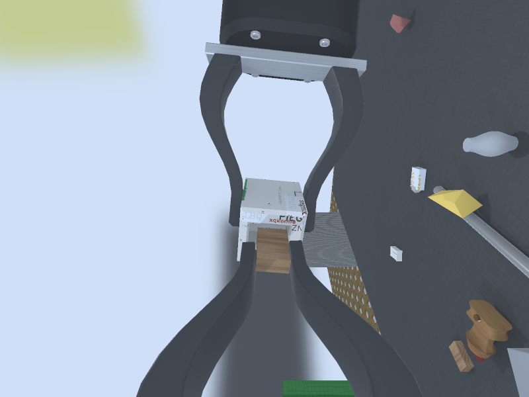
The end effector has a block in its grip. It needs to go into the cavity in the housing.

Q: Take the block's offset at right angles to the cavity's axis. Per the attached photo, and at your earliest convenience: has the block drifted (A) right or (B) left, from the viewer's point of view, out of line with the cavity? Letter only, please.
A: A
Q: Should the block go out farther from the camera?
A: Yes
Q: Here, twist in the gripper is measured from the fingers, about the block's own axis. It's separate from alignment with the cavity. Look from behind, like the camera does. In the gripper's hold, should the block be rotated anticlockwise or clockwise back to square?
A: It should be rotated anticlockwise by 7.8 degrees.
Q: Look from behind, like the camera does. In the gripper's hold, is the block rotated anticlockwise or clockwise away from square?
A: It's rotated clockwise by 7.8 degrees.
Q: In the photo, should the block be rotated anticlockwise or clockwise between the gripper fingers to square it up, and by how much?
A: It should be rotated 7.8° anticlockwise between the fingers.
